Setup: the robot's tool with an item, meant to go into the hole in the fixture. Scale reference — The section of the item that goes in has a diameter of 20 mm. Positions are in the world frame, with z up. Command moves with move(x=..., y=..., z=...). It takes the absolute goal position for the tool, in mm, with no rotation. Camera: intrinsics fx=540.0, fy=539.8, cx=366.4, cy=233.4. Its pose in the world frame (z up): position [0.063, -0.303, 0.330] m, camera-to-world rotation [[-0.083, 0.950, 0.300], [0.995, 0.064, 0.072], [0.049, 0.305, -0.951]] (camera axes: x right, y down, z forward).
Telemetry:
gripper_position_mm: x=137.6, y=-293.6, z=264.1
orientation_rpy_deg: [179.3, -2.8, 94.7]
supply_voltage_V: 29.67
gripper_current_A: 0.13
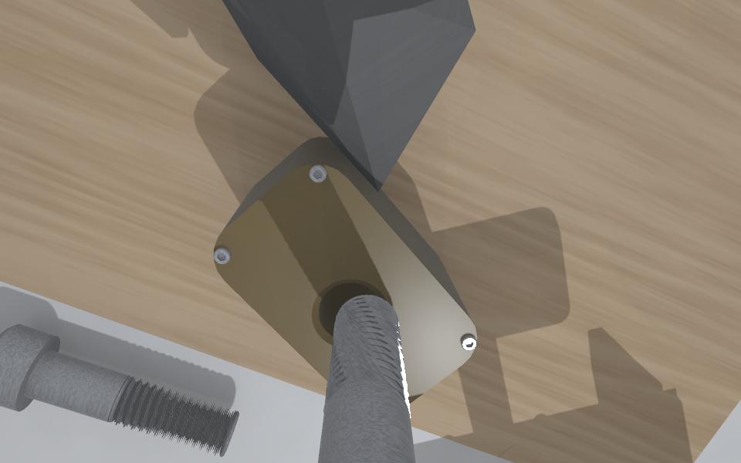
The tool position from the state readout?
x=137.6, y=-293.6, z=264.1
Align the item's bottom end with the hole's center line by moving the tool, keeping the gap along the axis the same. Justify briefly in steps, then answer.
Now at x=137.6, y=-293.6, z=264.1
Move by x=-0.5, y=-5.0, z=0.0
x: 137.6 - 0.5 = 137.1
y: -293.6 - 5.0 = -298.6
z: 264.1 + 0.0 = 264.1
Answer: move(x=137.1, y=-298.6, z=264.1)
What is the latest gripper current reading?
0.13 A
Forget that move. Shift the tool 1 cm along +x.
move(x=147.6, y=-293.6, z=264.1)
